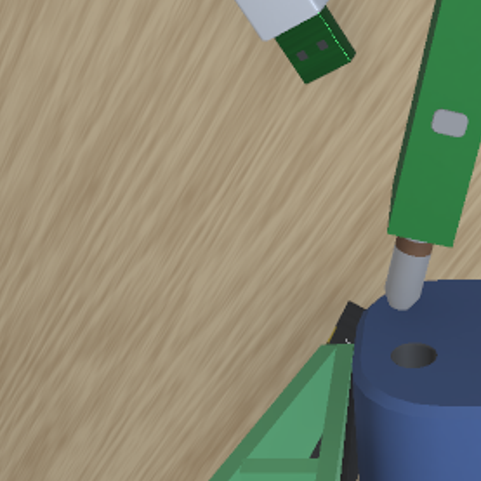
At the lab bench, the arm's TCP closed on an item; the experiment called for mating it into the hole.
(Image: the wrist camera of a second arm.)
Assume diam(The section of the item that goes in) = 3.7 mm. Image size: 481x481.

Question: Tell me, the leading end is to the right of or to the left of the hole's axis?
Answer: left

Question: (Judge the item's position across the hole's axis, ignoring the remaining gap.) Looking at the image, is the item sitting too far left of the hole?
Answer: Yes

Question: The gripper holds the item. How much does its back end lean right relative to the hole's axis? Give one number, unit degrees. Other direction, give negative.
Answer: 14

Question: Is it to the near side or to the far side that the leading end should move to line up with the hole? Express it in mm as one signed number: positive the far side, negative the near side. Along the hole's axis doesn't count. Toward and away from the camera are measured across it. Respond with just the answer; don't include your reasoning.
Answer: -8.9

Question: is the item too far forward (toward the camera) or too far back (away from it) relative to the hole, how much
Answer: too far back, 8.9 mm
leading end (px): (399,304)
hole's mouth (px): (413,355)
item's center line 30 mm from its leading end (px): (470,18)
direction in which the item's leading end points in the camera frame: [-0.24, 0.80, 0.54]
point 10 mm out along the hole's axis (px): (411,263)
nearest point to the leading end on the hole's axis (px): (413,352)
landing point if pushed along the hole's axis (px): (399,307)
